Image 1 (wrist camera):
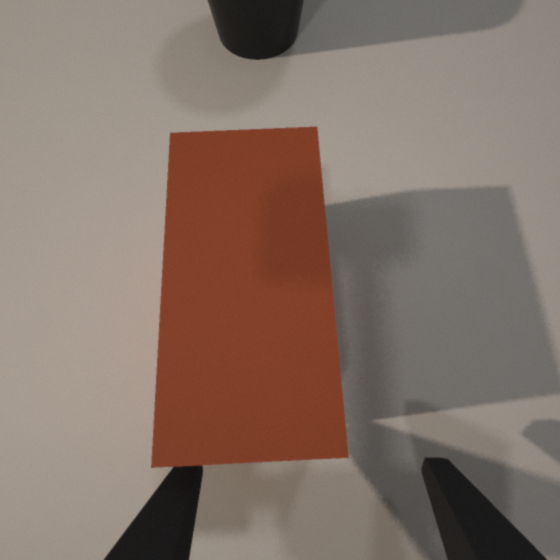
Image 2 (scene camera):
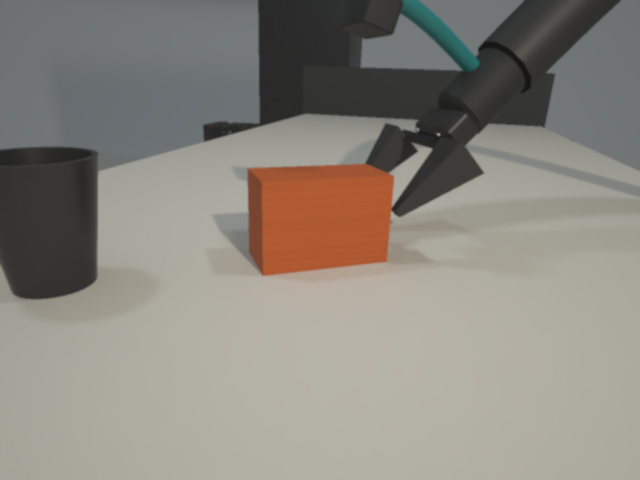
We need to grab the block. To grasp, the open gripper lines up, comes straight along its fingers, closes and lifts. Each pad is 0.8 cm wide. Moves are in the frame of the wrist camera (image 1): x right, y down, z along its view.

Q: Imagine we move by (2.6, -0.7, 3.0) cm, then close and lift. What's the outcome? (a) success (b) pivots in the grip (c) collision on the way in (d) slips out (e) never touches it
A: c

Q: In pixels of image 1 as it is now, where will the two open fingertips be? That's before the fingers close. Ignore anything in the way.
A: (279, 410) and (454, 409)

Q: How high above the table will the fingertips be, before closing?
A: 1.2 cm

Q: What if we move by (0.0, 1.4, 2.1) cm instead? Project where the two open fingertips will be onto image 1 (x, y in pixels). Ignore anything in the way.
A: (214, 470) and (400, 470)
